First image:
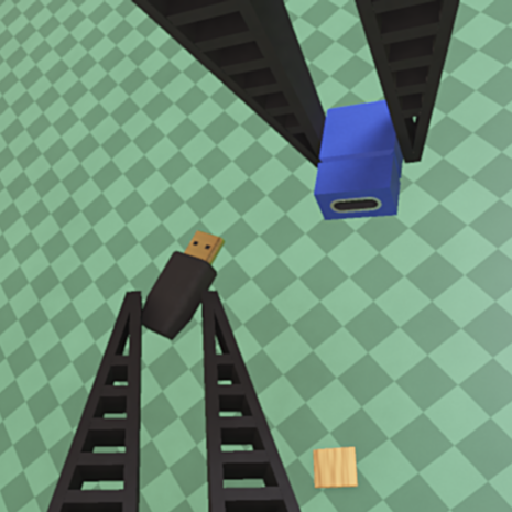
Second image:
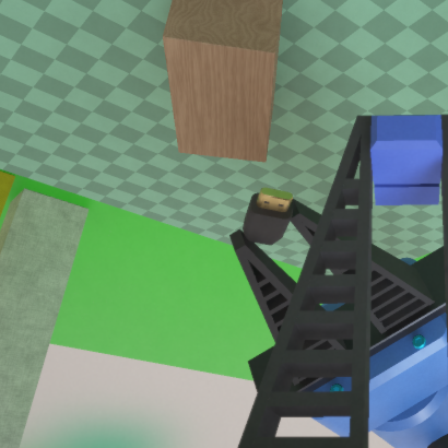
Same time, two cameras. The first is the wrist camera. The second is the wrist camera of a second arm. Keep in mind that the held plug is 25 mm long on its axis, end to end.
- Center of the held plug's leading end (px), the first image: (211, 235)
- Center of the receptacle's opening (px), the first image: (355, 204)
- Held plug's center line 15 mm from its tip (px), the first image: (178, 291)
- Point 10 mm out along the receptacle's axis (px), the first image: (349, 246)
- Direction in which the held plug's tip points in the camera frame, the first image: [0.49, -0.86, 0.15]
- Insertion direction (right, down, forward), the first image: [0.21, -0.90, 0.37]
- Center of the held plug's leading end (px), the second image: (277, 193)
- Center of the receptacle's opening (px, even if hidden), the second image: (407, 188)
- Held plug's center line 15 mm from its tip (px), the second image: (266, 219)
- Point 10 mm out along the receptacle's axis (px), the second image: (407, 209)
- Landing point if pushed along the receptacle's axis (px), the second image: (274, 184)
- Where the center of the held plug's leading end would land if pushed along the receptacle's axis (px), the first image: (214, 220)
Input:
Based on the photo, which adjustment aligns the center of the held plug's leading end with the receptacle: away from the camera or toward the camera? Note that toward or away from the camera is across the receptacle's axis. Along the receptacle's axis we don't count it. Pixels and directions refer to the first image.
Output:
Toward
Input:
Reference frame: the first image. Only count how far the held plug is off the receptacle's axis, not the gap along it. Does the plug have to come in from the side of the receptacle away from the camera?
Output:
Yes
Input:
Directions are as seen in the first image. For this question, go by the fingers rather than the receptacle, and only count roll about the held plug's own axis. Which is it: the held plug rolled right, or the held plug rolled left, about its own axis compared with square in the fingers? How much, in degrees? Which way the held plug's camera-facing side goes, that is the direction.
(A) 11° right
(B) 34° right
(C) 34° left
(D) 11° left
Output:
C
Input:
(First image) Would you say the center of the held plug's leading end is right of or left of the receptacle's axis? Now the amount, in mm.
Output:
29.2 mm left
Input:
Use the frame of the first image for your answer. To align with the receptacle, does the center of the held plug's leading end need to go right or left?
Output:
Right
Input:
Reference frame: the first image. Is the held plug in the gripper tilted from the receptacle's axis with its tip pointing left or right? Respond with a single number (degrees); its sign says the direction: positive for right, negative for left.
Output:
18
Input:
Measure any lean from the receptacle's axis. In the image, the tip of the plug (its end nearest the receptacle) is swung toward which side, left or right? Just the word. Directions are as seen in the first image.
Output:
right
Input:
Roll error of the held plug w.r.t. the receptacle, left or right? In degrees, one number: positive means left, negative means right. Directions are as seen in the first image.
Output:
2
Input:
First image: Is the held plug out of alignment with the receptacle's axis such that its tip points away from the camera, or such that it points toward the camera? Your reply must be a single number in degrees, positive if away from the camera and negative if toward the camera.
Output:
-11
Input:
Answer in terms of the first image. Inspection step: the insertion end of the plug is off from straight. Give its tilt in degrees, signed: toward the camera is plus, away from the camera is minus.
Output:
11°
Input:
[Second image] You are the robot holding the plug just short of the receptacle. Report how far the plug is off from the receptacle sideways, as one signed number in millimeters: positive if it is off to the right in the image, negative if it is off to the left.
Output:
-31.7 mm
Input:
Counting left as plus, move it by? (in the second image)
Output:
-31.7 mm
